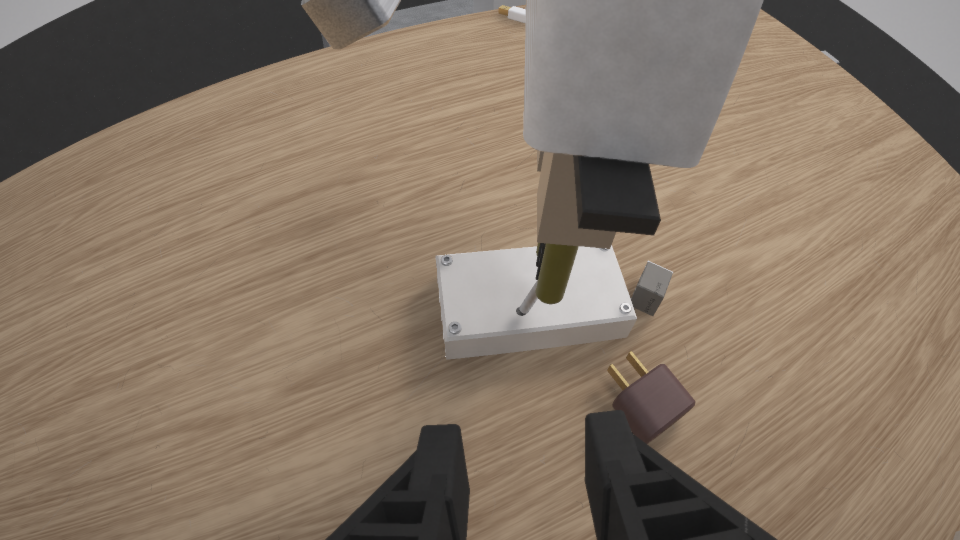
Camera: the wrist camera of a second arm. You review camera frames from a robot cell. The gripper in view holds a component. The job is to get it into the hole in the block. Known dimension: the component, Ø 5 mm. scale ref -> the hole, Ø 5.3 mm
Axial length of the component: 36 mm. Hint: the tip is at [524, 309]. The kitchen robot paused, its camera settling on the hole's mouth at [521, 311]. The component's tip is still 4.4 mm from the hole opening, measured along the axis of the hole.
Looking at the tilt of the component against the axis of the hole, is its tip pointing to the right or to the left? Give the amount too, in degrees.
left, 15°
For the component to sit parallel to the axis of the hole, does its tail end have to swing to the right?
no
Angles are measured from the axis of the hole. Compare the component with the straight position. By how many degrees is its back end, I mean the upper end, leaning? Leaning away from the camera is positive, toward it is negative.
+6°
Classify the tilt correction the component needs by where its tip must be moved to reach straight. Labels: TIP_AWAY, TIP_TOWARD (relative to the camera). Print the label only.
TIP_AWAY
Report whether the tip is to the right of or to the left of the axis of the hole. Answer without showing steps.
right
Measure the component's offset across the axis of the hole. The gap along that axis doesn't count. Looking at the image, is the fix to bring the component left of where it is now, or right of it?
The fix is to bring it left.
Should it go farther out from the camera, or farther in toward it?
Farther out from the camera, 1.4 mm.
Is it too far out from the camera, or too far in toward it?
Too far in toward the camera, 1.4 mm.
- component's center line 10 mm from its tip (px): [532, 297]
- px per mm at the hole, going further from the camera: 1.8
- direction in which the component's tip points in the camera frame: [-0.30, 0.59, 0.75]
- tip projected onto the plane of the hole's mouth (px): [523, 314]
